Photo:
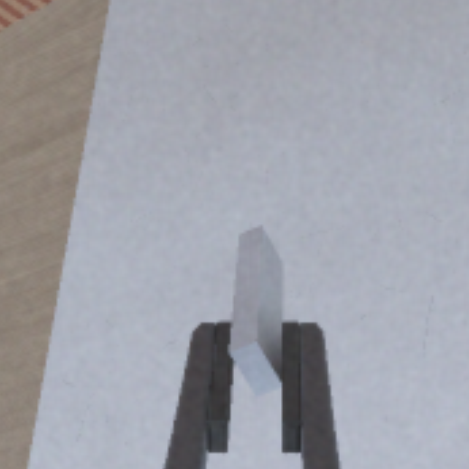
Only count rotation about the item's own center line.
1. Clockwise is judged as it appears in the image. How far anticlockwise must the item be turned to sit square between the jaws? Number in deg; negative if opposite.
-26

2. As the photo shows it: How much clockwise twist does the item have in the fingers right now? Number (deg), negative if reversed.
-26

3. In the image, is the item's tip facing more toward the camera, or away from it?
Away
